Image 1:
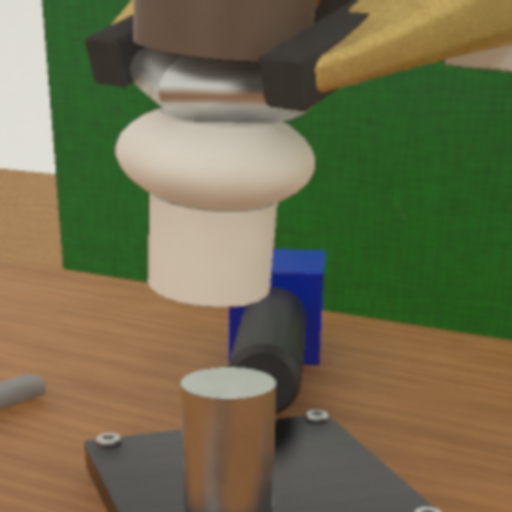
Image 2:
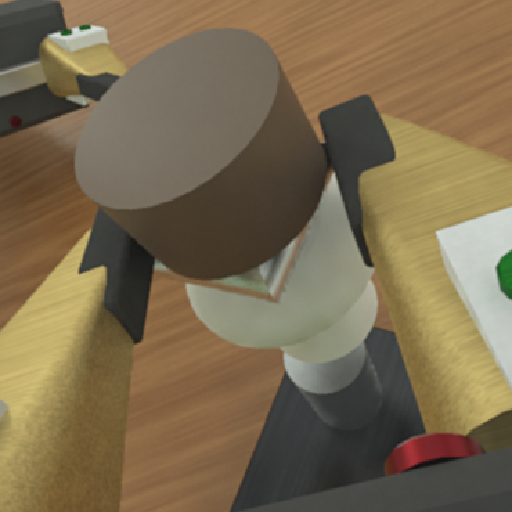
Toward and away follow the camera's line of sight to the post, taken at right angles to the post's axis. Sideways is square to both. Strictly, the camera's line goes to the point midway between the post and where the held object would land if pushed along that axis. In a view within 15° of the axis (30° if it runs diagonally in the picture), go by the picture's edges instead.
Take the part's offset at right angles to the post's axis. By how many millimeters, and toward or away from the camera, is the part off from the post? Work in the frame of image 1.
2 mm away from the camera.
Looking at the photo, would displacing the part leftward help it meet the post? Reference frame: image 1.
No
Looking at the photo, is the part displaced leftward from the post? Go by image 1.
Yes
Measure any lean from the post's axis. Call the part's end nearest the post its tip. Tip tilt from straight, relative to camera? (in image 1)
5.6° away from the camera.
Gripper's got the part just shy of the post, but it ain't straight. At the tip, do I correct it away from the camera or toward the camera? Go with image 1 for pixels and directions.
Toward
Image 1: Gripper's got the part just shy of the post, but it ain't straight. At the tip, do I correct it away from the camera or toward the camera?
Toward
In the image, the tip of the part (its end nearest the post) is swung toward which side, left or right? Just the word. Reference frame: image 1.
left
